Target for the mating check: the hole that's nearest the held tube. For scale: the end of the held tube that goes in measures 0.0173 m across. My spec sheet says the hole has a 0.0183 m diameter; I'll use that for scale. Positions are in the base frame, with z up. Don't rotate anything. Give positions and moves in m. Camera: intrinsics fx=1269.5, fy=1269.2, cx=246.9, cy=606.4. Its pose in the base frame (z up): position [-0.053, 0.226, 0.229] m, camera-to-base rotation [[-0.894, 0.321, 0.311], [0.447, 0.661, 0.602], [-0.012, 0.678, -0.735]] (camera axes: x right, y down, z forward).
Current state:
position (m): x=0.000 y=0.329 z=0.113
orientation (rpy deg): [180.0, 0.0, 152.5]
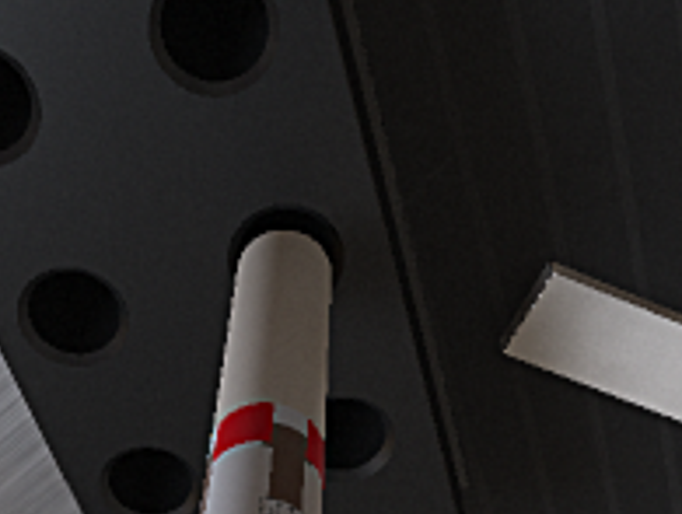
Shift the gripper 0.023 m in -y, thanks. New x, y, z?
x=0.000 y=0.306 z=0.113
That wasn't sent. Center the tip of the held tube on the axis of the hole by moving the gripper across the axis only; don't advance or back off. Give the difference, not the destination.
x=-0.001 y=-0.001 z=0.000
